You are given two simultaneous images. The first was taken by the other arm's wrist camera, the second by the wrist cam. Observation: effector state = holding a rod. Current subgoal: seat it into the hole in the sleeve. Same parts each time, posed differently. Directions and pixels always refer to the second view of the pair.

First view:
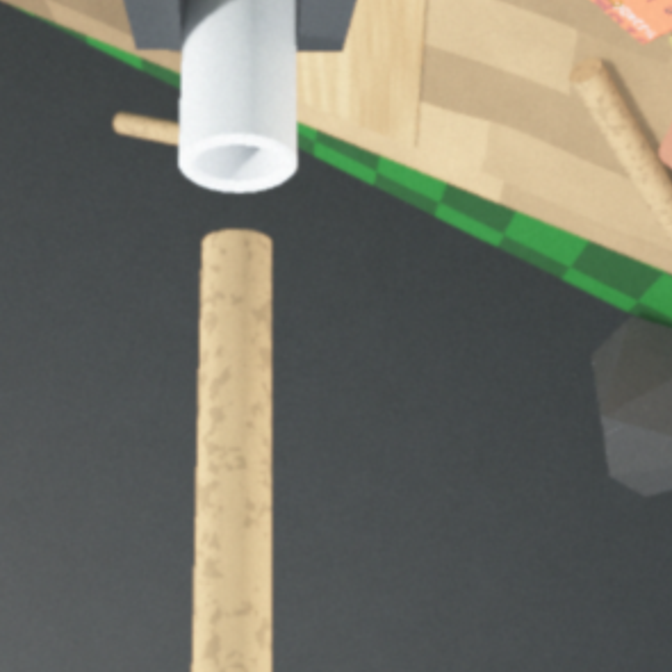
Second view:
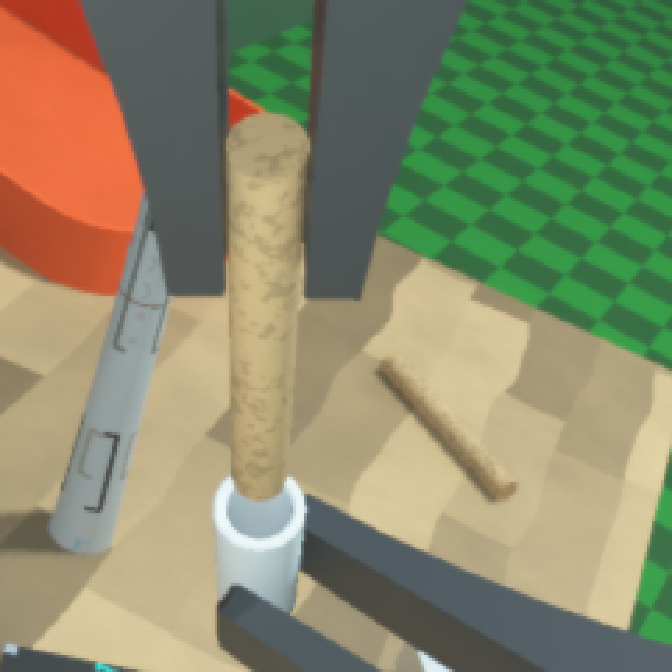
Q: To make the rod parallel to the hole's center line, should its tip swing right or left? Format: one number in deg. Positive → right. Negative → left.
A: 0
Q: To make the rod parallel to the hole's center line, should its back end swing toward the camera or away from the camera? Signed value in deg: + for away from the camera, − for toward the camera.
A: 0

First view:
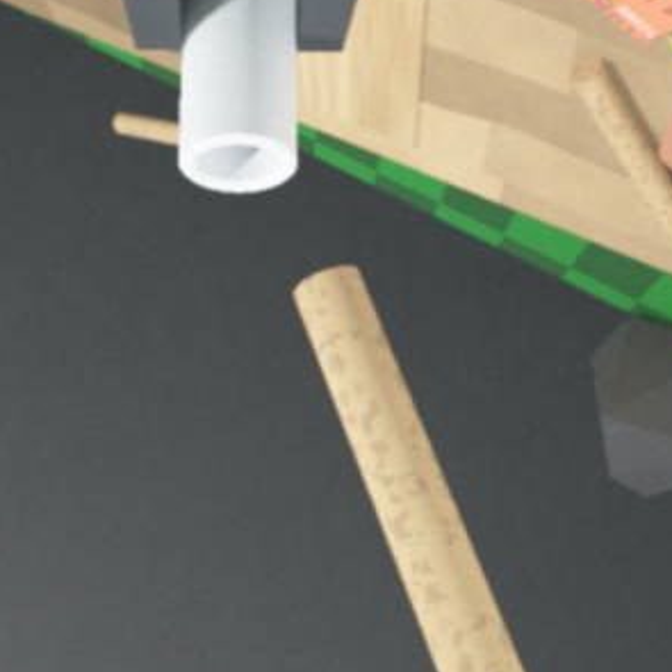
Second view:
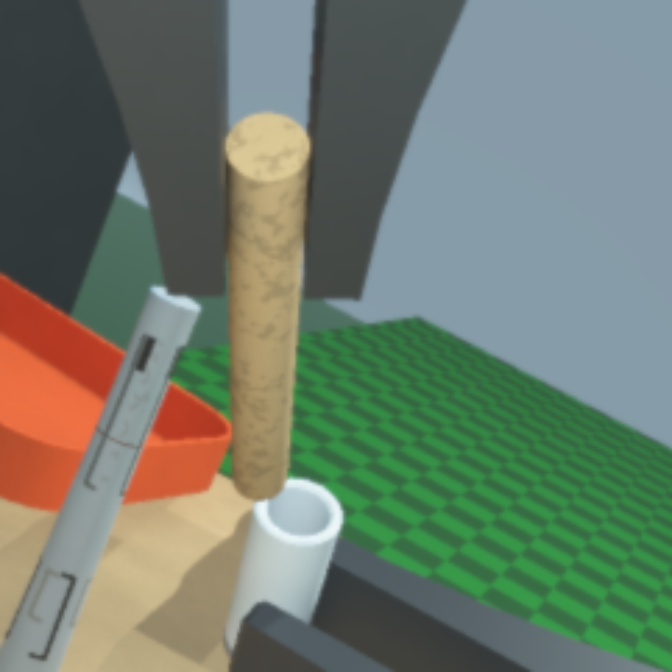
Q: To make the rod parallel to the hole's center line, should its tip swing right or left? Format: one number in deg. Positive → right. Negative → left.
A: -5
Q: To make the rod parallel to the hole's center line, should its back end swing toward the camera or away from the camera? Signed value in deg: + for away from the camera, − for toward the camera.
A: 19
